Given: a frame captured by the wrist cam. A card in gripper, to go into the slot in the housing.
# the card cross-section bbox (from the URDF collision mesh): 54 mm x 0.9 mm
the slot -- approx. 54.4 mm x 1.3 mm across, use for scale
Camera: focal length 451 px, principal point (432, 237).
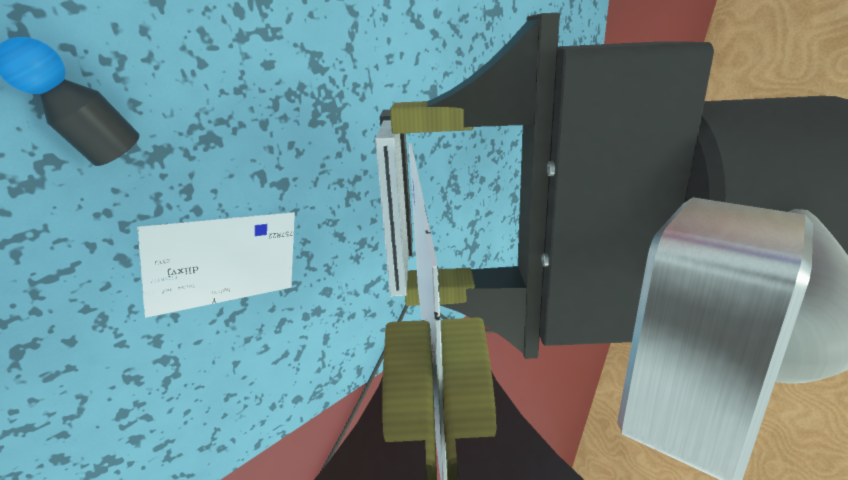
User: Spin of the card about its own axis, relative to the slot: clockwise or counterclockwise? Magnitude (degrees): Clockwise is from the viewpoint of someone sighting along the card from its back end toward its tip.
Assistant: 0°
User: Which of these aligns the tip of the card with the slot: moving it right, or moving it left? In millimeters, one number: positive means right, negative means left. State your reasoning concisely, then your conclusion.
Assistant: Tip at (414, 221), slot at (391, 223)
Gap along the axis ≈ 0.8 mm
Pushed straight in, it lands at (414, 220)
Its miss has a component of 22.6 px right
Scale that way ≈ 2.87 px/mm
Offset = 22.6 / 2.87 = 7.9 mm
=> -7.9
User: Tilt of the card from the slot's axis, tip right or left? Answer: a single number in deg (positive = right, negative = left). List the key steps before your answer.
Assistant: Tip at (414, 221)
50 mm back along its center line: (425, 296)
If it were straight, that would be at (412, 296)
The difference has a component of 12.9 px right
At about 4.07 px/mm, that's 12.9 / 4.07 = 3.2 mm
Its back end leans asin(3.2 / 50) = 4° that way, so its tip points left
=> -4
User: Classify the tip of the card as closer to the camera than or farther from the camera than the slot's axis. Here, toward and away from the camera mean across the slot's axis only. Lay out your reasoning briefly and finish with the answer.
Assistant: Tip at (414, 221), slot at (391, 223)
Gap along the axis ≈ 0.8 mm
Pushed straight in, it lands at (414, 220)
Its miss has a component of 5.4 px closer to the camera
Scale that way ≈ 2.66 px/mm
Offset = 5.4 / 2.66 = 2.0 mm
=> Closer
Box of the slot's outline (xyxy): [383, 148, 399, 288]
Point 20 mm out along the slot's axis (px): (388, 247)
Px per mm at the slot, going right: 2.9
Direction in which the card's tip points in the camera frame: [-0.09, -0.40, 0.91]
